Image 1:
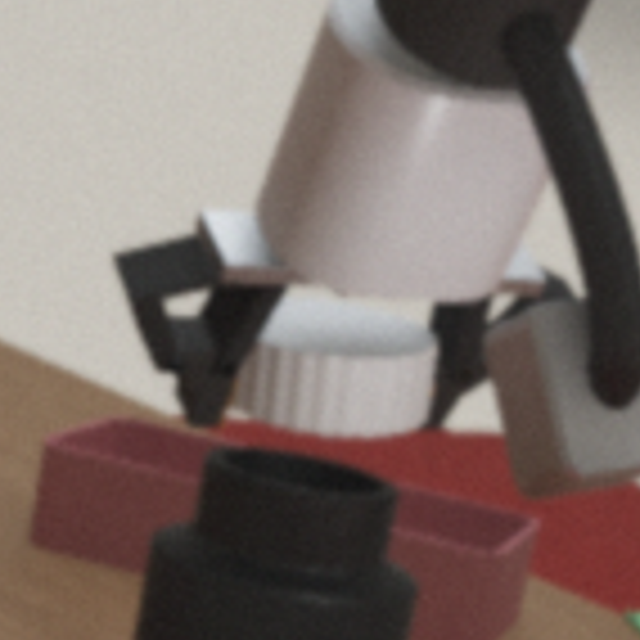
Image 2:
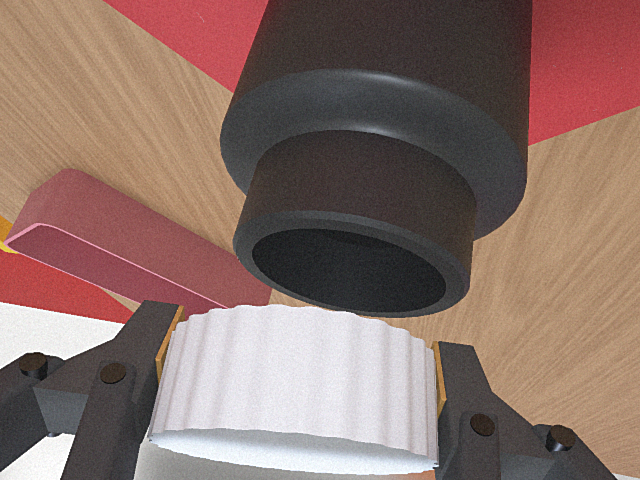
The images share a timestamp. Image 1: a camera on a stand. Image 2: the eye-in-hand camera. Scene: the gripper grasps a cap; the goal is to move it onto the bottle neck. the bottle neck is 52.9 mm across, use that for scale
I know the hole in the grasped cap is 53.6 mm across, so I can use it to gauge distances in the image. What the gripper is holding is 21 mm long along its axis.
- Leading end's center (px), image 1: (322, 402)
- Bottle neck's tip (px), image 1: (303, 471)
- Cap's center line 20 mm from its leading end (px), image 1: (330, 329)
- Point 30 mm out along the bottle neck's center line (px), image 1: (324, 360)
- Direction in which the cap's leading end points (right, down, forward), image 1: [-0.14, 0.91, 0.39]
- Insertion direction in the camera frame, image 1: [-0.20, 0.94, 0.27]
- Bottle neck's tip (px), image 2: (346, 276)
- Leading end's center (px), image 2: (303, 355)
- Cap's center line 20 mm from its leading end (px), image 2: (293, 452)
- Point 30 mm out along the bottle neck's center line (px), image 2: (318, 415)
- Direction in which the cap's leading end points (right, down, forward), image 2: [0.08, -0.86, 0.50]
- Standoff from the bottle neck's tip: 17.5 mm
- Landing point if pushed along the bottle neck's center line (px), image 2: (319, 283)
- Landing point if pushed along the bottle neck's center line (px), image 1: (309, 465)
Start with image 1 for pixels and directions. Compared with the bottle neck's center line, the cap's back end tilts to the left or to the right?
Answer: Left
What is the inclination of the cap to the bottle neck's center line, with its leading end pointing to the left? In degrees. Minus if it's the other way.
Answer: -4
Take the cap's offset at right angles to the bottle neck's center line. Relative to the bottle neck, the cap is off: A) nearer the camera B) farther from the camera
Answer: B
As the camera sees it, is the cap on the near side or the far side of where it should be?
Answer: the far side
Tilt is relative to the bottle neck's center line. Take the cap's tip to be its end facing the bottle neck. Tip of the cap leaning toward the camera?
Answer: No
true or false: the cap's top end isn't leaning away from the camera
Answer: true
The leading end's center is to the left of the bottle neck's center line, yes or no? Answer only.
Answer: No
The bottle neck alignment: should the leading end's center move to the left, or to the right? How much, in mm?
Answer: Left, 1.5 mm
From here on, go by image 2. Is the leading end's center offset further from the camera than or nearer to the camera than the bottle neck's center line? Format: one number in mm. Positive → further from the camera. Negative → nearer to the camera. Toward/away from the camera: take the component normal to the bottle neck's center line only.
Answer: 7.5
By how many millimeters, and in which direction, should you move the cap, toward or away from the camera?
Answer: 7.5 mm toward the camera
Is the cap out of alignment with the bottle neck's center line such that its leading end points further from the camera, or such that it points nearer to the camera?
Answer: Further
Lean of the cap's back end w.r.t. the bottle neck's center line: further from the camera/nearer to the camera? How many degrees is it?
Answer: Nearer, 4°
